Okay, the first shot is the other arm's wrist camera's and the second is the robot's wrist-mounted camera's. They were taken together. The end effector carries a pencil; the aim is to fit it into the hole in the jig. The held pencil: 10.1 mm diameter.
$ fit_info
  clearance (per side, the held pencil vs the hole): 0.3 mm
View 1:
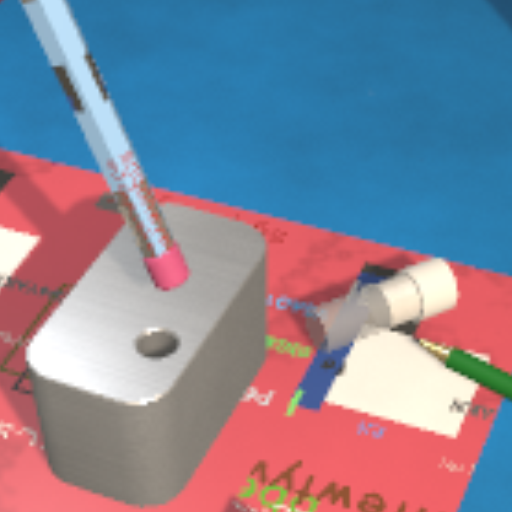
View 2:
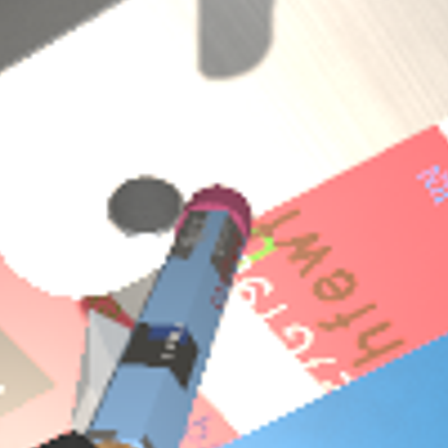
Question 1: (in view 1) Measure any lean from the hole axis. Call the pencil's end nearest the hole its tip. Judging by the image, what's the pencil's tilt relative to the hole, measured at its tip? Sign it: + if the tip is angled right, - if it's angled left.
18°
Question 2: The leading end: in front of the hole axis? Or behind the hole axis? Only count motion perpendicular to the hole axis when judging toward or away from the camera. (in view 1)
Behind
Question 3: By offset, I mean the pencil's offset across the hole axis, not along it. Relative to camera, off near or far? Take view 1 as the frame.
Far
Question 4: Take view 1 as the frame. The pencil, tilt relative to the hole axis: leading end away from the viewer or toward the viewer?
Toward
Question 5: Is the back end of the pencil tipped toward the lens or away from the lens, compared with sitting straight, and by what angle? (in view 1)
Away from the lens, 11°
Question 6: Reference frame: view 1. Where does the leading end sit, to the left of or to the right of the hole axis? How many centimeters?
Right, 0.6 cm
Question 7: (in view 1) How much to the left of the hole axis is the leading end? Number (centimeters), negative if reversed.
-0.6
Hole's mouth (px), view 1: x=157, y=343
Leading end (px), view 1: x=173, y=281
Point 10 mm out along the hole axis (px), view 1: x=154, y=314
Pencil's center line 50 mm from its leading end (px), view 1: x=92, y=106
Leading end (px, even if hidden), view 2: x=219, y=216
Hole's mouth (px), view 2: x=145, y=208
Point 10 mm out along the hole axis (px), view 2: x=147, y=249
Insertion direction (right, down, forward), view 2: [0.00, -0.60, 0.80]
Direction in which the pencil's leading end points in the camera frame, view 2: [0.20, -0.32, 0.93]
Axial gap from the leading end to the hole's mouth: 1.1 cm
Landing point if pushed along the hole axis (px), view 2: x=214, y=169
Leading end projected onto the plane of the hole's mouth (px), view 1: x=176, y=314
